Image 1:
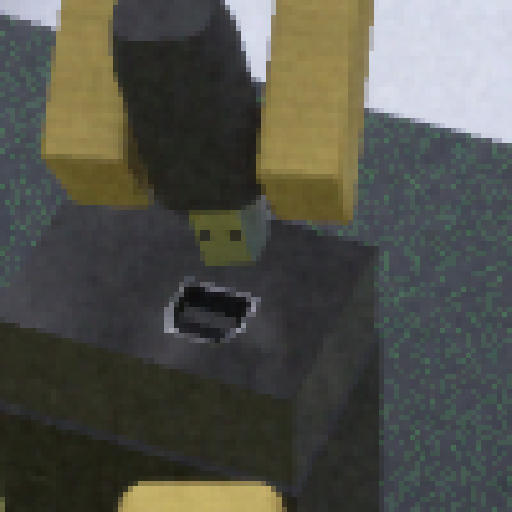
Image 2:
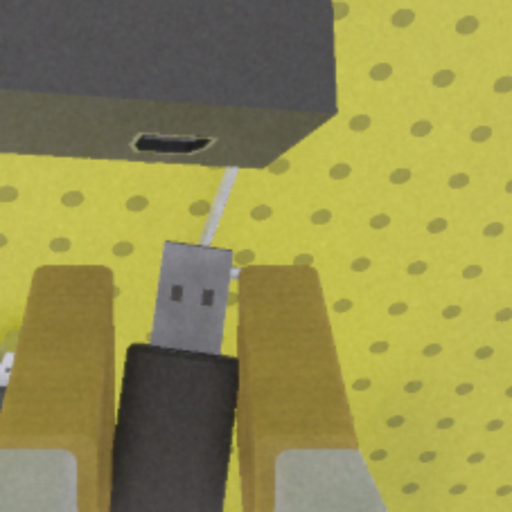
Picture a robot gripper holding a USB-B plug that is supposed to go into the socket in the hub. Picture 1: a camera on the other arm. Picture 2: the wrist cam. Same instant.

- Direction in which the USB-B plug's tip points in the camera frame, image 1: [0.14, 0.70, 0.70]
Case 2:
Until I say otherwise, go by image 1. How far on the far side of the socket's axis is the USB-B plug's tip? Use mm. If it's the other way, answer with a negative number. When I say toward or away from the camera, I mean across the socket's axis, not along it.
-0.6
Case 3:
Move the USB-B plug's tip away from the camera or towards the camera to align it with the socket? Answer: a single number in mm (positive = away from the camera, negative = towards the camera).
0.6
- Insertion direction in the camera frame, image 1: [-0.02, 0.80, 0.59]
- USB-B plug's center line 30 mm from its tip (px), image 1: (181, 69)
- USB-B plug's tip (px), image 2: (198, 245)
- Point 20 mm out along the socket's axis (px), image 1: (202, 188)
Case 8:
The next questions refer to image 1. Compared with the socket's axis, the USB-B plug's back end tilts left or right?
Left
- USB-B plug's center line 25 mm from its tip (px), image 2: (169, 468)
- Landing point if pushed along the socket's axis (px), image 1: (236, 316)
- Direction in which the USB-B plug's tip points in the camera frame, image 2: [0.14, -0.97, 0.21]
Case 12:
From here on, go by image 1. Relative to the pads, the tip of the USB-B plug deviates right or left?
Right
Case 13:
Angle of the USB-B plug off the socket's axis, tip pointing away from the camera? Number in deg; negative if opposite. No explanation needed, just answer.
7
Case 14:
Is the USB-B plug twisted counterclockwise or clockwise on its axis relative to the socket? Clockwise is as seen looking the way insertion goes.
Counterclockwise
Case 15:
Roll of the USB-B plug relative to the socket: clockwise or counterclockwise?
Counterclockwise
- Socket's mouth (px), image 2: (170, 144)
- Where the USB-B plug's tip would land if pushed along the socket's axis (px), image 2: (198, 144)
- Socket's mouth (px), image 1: (208, 313)
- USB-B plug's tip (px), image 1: (233, 240)
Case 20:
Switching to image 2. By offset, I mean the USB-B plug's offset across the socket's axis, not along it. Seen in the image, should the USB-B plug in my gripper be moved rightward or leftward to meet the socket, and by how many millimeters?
Leftward, 3.4 mm
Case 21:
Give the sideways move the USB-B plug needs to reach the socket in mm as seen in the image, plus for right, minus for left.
-3.4 mm
